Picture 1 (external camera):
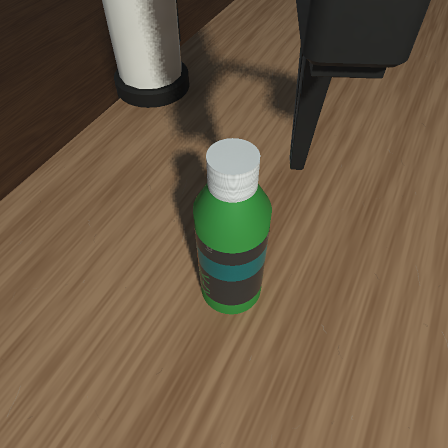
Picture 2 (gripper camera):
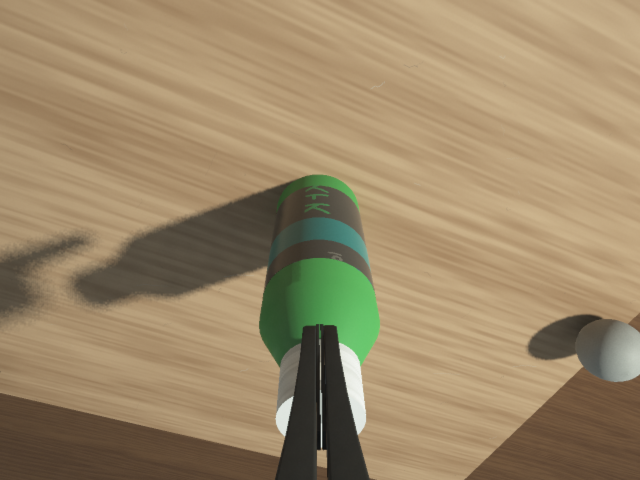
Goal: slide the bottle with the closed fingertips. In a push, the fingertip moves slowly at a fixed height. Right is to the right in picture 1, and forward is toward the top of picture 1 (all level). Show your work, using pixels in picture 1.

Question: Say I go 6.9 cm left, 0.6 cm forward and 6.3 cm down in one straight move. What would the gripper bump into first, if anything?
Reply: Path of the gripper's tip: [296, 164] to [176, 230]
Height above the table: 13.3 cm to 7.0 cm
After 2.1 cm, a finger hits the bottle at [259, 158].
Answer: The bottle
